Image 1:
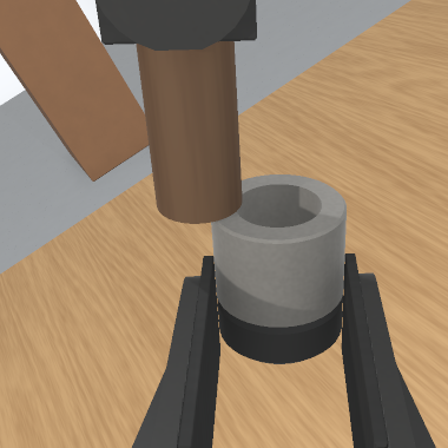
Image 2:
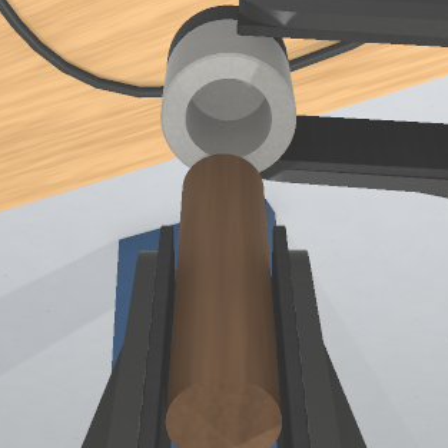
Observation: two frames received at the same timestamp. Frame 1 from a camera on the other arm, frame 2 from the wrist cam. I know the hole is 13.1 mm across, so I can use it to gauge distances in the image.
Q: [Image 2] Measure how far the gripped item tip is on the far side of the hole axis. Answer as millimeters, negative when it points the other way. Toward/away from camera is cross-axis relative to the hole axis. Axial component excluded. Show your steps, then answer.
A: Image 2: tip at (223, 190), hole at (228, 119)
Image 1: tip at (199, 201), hole at (278, 204)
Let g be the gap along the axis, d the offset away from image 2's camera, and s the offset to the right in image 2
s ≈ -0.9 mm
In image 2 it looks 11.0 mm out along the axis: 0.41 g + 0.91 d + 0.01 s = 11.0
In image 1 it looks 0.7 mm out along the axis: 0.87 g - 0.02 d - 0.49 s = 0.7
Solving: g = 0.6 mm, d = 11.8 mm
Answer: 11.8
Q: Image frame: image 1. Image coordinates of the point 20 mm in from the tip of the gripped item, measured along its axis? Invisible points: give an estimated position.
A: (188, 70)
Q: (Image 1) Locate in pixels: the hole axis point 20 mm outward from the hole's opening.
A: (276, 74)
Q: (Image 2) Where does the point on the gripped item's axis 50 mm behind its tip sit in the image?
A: (223, 401)
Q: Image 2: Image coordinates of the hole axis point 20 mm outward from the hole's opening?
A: (229, 181)
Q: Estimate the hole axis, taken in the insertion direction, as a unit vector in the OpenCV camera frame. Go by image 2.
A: [-0.01, -0.56, 0.83]
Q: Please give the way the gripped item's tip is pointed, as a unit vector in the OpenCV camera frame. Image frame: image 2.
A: [-0.01, -0.56, 0.83]
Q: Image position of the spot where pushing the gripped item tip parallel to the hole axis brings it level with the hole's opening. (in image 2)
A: (223, 189)
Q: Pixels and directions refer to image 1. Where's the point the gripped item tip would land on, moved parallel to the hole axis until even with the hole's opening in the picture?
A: (200, 204)
